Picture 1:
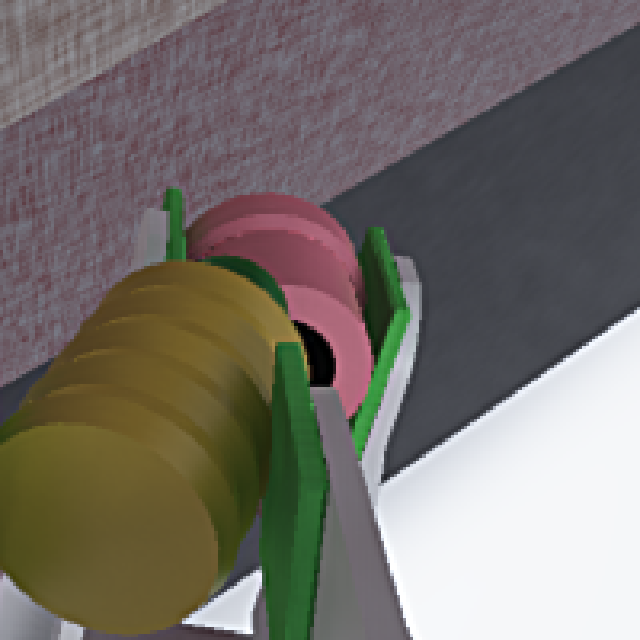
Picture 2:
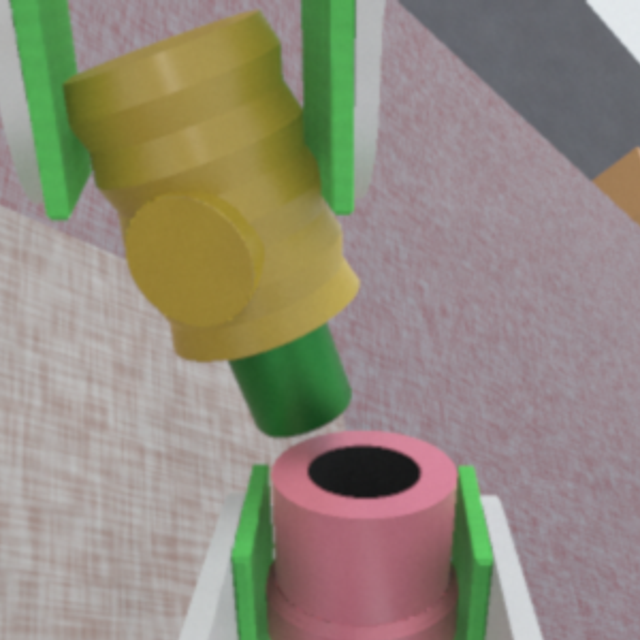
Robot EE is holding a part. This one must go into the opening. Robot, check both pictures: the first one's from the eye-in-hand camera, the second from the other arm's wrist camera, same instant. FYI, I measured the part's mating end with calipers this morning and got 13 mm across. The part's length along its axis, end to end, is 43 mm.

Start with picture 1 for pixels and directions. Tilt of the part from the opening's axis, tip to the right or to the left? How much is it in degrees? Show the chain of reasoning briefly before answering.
Tip at (232, 307)
30 mm back along its center line: (144, 451)
If it were straight, that would be at (251, 461)
The difference has a component of 104.1 px to the left
At about 10.99 px/mm, that's 104.1 / 10.99 = 9.5 mm
Its tail end leans asin(9.5 / 30) = 18° that way, so its tip points to the right
=> 18 degrees right

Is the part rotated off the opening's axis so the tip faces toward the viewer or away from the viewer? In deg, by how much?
3 degrees away

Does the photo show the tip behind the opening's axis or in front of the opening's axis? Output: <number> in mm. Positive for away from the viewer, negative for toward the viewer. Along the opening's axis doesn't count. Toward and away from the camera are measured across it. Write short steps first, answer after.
Picture 1: tip at (232, 307), opening at (276, 371)
Picture 2: tip at (305, 411), opening at (364, 470)
Let g be the gap along the axis, d the offset away from picture 1's camera, and s the offset to the right in picture 1
s ≈ -3.9 mm
In picture 1 it looks -7.7 mm out along the axis: 0.51 g + 0.86 d + 0.02 s = -7.7
In picture 2 it looks 7.4 mm out along the axis: 0.88 g - 0.44 d + 0.17 s = 7.4
Solving: g = 3.6 mm, d = -11.0 mm
=> -11.0
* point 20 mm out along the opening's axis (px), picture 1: (292, 468)
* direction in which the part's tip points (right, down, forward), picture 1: [0.31, -0.52, 0.79]
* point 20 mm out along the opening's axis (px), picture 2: (366, 308)
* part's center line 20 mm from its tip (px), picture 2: (246, 263)
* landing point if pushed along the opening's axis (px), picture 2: (305, 437)
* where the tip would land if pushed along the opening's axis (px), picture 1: (230, 292)

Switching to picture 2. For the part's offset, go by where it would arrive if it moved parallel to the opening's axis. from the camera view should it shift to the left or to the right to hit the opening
to the right
